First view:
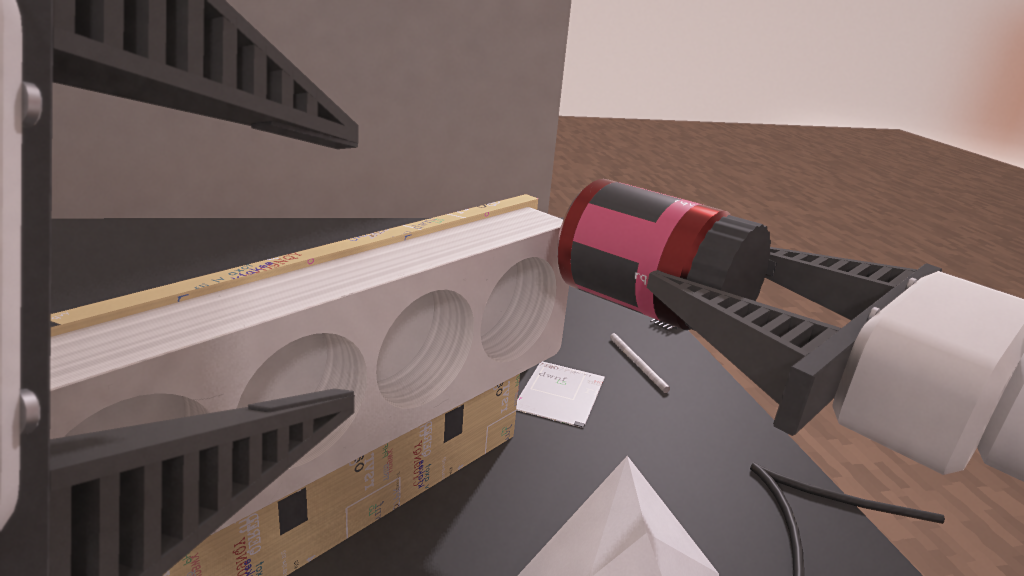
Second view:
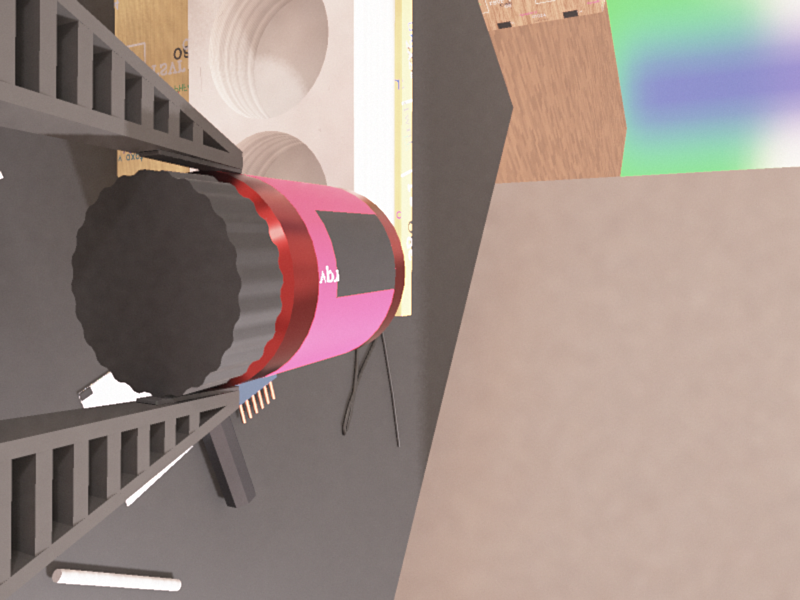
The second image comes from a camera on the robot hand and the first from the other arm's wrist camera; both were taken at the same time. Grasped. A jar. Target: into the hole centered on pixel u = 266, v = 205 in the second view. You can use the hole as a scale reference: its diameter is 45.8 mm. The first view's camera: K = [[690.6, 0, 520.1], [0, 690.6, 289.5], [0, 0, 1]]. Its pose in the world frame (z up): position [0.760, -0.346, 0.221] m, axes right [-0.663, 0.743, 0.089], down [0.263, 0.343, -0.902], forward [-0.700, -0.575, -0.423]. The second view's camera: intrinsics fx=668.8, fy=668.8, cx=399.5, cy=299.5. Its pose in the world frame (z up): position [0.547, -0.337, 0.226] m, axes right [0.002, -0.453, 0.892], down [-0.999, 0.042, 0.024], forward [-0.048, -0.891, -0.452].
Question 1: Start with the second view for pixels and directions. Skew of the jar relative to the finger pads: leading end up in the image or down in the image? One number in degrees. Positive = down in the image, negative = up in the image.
-4
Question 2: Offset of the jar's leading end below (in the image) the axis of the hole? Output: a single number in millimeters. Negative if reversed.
+17
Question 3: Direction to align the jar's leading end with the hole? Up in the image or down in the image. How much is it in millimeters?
17 mm up
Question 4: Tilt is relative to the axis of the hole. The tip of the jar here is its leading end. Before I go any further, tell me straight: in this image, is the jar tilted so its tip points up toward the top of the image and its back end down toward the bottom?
Yes
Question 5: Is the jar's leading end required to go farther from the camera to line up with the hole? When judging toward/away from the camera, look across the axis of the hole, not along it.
Yes
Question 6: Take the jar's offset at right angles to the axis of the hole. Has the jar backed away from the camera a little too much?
No
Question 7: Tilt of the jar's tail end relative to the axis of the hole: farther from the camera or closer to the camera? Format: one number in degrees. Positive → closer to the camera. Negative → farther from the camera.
+1
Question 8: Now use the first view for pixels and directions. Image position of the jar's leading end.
(587, 232)
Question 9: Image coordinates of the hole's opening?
(520, 310)
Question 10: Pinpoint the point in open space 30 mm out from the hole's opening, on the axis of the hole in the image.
(578, 338)
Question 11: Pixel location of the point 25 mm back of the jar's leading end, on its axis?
(642, 250)
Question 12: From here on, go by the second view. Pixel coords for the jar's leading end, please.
(334, 270)
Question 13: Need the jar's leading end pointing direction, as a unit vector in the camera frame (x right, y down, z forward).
[0.43, -0.08, 0.90]
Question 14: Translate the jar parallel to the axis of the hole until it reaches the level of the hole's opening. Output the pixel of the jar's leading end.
(360, 270)
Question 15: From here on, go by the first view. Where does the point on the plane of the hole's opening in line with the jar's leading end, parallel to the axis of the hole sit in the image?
(560, 222)
